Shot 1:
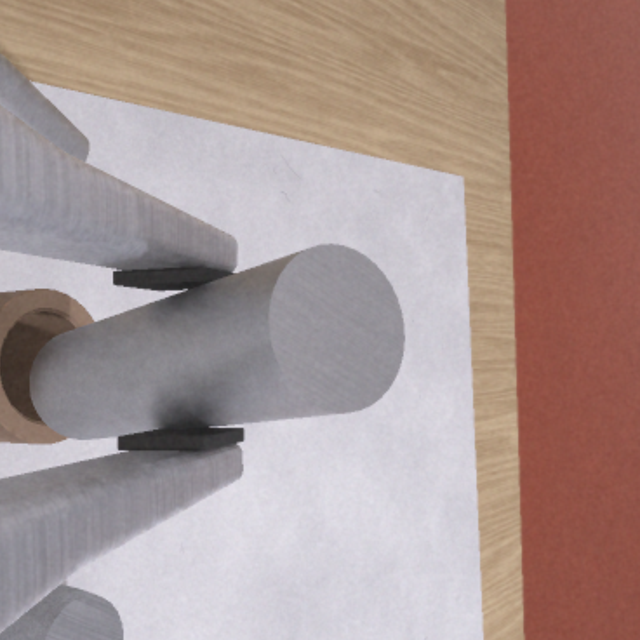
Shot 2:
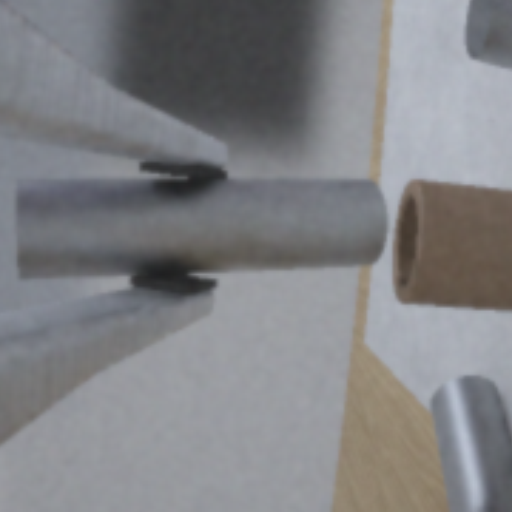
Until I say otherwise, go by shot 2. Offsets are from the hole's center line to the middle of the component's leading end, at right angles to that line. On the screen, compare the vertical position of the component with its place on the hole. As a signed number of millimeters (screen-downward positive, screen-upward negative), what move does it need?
+4 mm

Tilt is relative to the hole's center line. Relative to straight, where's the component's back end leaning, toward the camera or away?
It's leaning toward the camera.

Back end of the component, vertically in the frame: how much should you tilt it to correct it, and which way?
6.1°, up

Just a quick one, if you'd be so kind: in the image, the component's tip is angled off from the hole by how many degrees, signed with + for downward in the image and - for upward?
-6.1°

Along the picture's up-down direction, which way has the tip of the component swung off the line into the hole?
Upward
